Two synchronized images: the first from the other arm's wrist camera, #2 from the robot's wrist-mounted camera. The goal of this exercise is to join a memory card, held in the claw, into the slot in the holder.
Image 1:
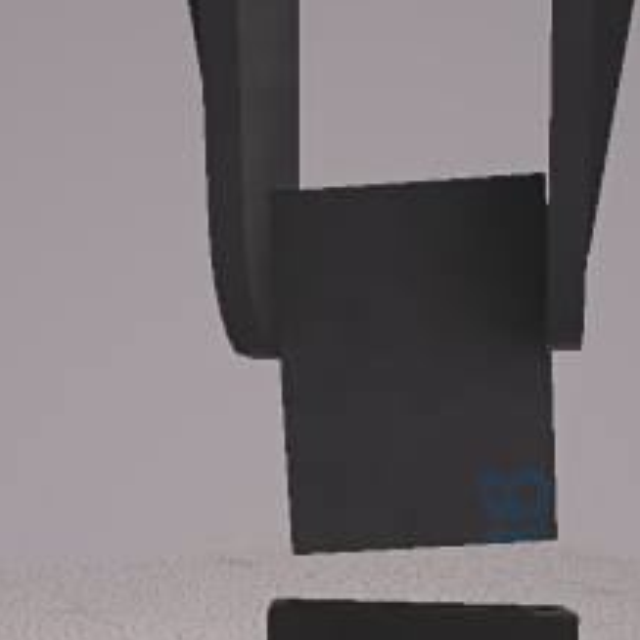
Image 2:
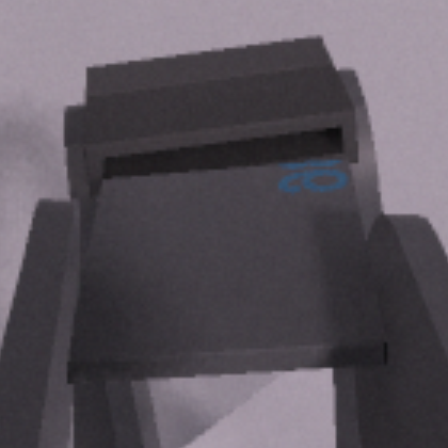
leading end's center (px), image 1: (423, 547)
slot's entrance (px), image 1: (421, 604)
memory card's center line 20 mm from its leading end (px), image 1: (412, 324)
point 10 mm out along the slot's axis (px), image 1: (425, 496)
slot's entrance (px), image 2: (221, 155)
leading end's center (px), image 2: (225, 177)
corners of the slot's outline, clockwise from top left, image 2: (98, 158), (342, 126), (344, 153), (102, 184)
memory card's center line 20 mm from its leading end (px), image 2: (224, 282)
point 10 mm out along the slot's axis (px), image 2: (229, 199)
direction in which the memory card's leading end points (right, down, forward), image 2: [0.08, -0.40, 0.91]
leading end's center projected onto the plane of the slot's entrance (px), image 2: (221, 155)
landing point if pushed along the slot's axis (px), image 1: (421, 604)
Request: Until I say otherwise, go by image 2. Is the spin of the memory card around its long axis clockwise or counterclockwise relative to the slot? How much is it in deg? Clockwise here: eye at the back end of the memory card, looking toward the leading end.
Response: 1° clockwise
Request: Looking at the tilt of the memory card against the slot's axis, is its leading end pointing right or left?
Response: right
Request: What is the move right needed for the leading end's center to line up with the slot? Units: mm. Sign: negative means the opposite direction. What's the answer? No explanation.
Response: 0
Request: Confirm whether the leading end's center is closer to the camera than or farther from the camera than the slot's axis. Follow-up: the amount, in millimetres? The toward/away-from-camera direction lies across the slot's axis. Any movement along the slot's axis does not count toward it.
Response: 0 mm
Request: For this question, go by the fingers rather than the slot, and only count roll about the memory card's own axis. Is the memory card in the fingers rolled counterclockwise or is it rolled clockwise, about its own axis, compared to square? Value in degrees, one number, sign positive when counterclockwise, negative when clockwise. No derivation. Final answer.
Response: 9
